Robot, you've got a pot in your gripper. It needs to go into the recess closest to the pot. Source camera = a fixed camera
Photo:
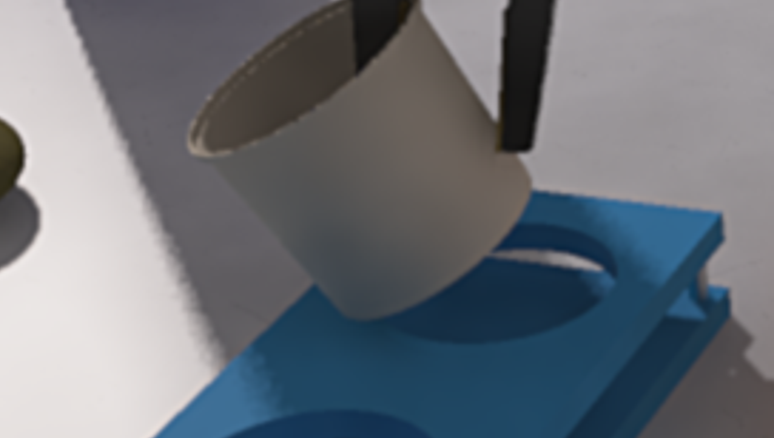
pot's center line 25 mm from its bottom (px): (370, 155)
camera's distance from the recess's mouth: 61.3 cm
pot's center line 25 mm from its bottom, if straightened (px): (419, 140)
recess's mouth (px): (495, 280)
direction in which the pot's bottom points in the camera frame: [0.50, 0.76, 0.41]
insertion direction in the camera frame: [0.06, 0.90, 0.43]
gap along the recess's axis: 12.4 mm
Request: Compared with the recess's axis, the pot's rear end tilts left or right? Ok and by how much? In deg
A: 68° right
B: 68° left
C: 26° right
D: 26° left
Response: D
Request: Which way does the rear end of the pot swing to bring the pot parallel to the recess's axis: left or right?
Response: right
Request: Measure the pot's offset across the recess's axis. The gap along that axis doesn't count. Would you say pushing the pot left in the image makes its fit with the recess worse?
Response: Yes
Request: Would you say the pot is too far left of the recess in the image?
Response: Yes
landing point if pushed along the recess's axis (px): (441, 288)
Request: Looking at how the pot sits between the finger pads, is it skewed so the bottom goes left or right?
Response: right
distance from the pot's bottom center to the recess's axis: 12.3 mm
